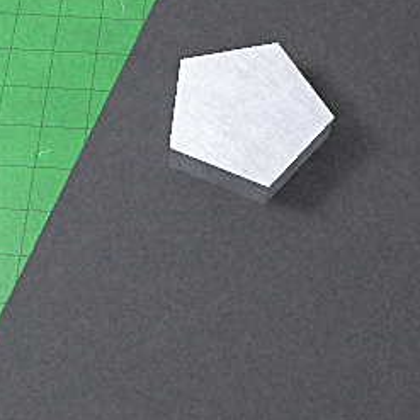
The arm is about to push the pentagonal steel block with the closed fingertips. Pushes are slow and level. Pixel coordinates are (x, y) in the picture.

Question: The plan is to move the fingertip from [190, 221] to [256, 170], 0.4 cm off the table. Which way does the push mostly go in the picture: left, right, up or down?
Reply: right

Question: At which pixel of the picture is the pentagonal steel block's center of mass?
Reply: [244, 119]

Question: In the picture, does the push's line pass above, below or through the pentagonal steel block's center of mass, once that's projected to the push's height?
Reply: Below it

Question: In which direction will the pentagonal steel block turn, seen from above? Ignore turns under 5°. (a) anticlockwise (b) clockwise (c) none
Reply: a
